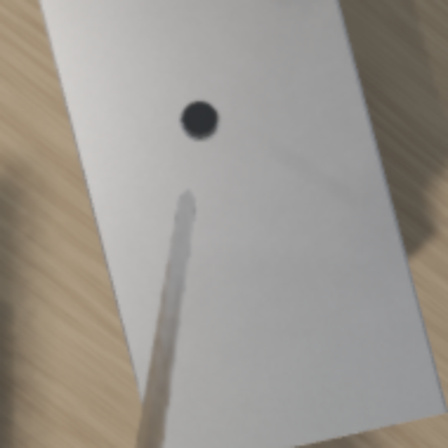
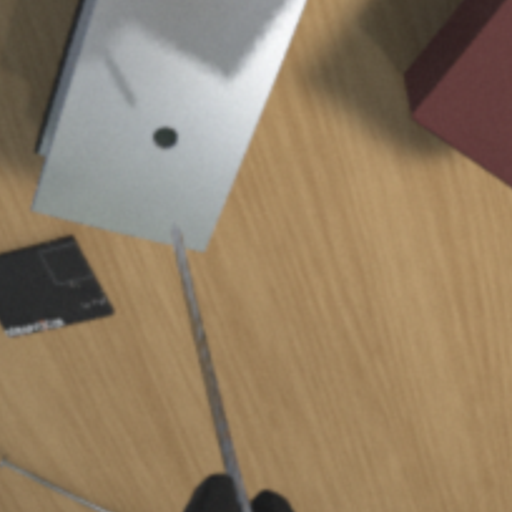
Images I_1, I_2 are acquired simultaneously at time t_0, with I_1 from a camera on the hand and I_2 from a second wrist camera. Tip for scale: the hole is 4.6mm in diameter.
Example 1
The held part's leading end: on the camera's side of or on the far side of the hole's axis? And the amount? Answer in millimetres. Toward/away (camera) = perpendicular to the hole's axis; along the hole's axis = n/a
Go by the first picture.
2.6 mm to the camera's side
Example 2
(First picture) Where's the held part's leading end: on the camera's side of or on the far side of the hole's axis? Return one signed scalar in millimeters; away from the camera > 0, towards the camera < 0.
-2.6
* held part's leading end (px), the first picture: [188, 189]
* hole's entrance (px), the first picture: [200, 120]
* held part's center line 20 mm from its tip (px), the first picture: [172, 297]
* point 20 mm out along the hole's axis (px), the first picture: [206, 197]
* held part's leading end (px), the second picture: [173, 223]
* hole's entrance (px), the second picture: [165, 138]
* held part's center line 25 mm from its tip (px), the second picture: [197, 326]
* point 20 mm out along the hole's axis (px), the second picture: [170, 196]
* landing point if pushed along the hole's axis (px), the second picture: [166, 152]
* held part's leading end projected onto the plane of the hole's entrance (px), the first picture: [185, 100]
